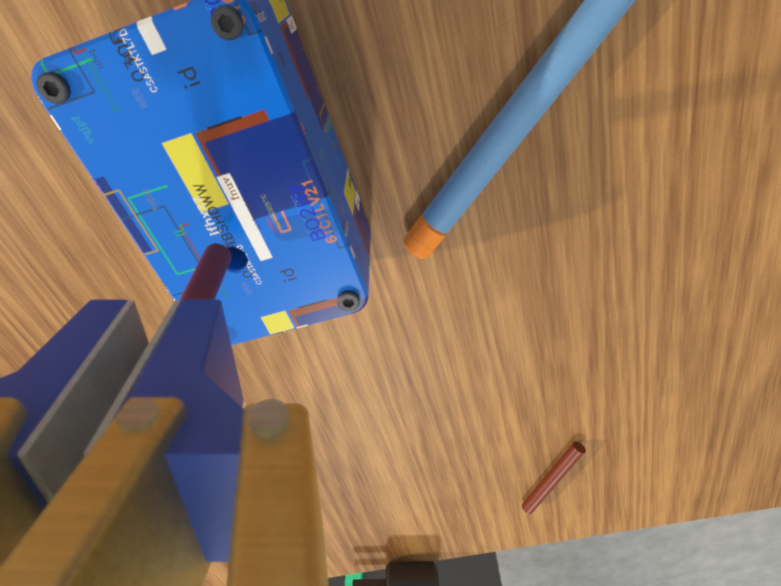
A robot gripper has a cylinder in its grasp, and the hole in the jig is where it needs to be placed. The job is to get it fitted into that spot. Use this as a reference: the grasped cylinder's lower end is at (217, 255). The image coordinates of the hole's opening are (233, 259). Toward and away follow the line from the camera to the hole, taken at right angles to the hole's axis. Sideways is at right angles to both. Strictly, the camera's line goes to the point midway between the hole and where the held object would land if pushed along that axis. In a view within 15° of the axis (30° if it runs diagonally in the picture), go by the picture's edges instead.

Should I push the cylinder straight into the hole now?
Not yet. Swing the cylinder's tail end 2° to the far side, pivoting on its tip. Move the cylinder 3.8 mm right and 4.3 mm to the far side. Then slide it straight in.
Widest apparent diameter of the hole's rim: 28 px
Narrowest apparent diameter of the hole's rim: 22 px
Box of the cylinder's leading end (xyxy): [204, 243, 231, 266]
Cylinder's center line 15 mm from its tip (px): (202, 288)
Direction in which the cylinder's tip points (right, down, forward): [-0.06, -0.55, 0.83]
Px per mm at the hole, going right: 4.1
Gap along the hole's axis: 7.5 mm
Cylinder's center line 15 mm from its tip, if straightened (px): (199, 289)
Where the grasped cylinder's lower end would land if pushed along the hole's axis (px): (225, 240)
